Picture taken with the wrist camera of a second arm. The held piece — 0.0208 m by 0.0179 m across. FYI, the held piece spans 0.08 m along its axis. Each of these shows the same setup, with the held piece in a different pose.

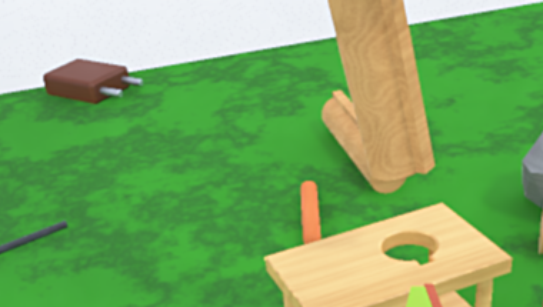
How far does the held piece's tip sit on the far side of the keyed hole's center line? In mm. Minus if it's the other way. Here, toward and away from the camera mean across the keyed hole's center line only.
-1.8

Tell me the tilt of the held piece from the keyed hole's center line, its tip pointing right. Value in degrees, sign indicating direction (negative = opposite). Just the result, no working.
11
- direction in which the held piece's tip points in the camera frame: [0.28, 0.75, 0.60]

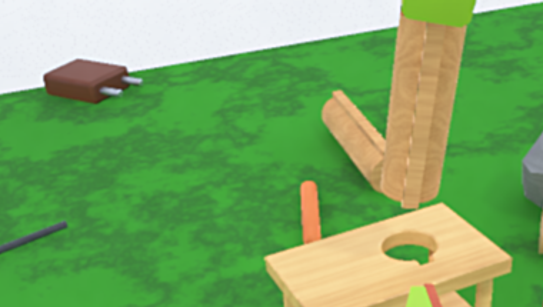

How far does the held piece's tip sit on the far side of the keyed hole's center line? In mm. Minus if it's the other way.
0.1

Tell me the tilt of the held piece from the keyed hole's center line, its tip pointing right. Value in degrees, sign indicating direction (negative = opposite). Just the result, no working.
-7
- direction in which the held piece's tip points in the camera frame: [-0.02, 0.73, 0.68]
